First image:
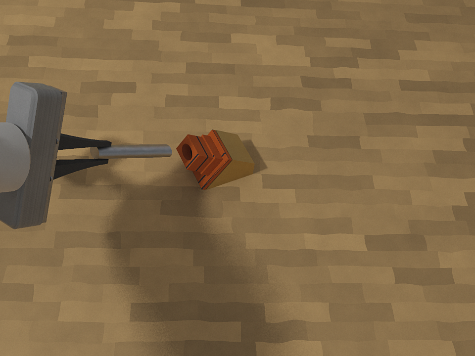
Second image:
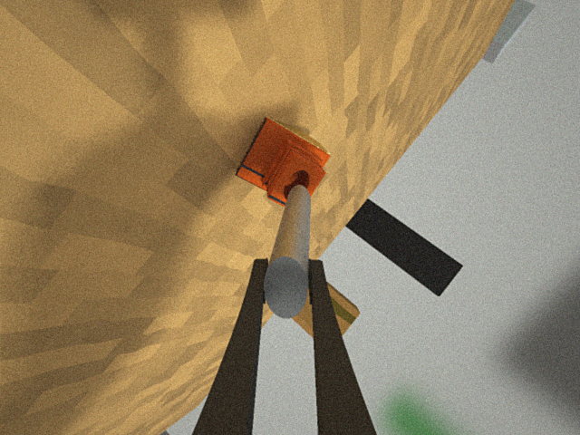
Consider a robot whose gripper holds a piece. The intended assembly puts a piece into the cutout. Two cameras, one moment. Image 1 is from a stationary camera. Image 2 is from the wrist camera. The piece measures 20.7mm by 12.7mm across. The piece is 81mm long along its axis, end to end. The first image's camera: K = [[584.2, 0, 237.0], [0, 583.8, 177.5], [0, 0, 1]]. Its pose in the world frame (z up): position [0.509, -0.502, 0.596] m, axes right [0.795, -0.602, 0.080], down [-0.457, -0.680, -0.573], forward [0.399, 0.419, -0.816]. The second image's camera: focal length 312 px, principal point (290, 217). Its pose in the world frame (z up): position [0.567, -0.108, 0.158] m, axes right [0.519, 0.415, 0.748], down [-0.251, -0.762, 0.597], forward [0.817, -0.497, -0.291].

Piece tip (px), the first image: (166, 150)
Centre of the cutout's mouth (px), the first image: (187, 151)
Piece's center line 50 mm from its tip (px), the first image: (123, 151)
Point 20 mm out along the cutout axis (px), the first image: (172, 149)
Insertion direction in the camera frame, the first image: [0.68, 0.09, 0.73]
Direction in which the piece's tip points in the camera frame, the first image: [0.78, -0.05, 0.62]
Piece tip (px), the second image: (298, 204)
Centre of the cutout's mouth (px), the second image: (296, 186)
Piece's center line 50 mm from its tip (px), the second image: (292, 243)
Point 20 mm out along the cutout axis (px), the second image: (300, 198)
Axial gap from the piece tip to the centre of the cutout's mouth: 27.8 mm
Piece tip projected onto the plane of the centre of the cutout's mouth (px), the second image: (293, 186)
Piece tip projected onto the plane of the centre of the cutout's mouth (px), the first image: (186, 153)
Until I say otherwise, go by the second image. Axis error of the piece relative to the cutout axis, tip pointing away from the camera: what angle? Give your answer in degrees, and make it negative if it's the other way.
8
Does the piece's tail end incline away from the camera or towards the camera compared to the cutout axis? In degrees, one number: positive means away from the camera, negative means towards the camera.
-8
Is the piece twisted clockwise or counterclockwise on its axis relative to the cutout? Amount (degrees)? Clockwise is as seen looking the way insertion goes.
Counterclockwise, 30°
